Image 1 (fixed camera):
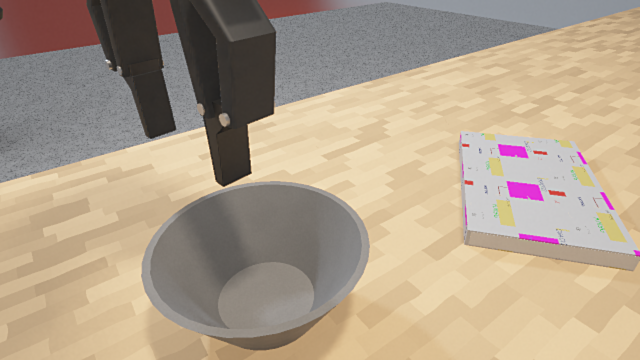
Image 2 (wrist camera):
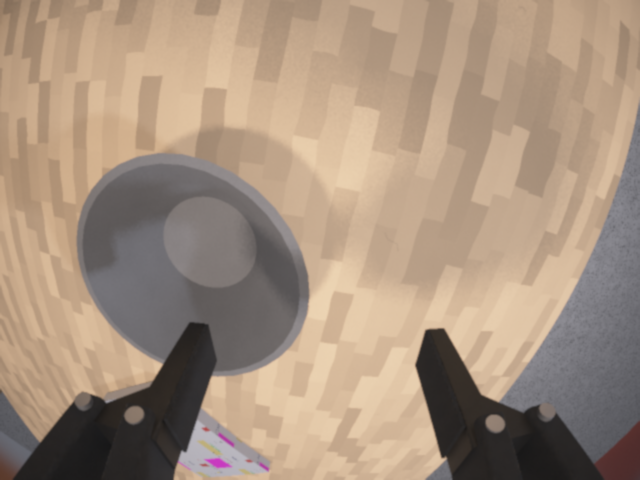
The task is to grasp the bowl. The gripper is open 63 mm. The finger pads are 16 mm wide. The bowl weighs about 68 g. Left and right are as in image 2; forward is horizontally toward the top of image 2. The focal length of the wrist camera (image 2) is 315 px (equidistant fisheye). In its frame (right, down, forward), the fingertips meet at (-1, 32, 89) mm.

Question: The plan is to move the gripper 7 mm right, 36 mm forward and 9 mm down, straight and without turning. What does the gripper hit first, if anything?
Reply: Nothing

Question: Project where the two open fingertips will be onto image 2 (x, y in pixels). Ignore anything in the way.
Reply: (226, 219) and (455, 225)

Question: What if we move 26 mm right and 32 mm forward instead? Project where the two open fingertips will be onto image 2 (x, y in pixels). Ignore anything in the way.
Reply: (294, 248) and (523, 252)

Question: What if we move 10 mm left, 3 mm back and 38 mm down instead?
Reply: (217, 283) and (370, 288)

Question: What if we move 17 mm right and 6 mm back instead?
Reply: (267, 359) and (463, 356)

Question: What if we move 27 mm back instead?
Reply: (228, 396) and (404, 399)

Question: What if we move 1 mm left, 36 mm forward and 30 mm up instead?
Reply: (124, 301) and (493, 312)

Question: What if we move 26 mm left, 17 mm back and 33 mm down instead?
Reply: (186, 315) and (331, 323)
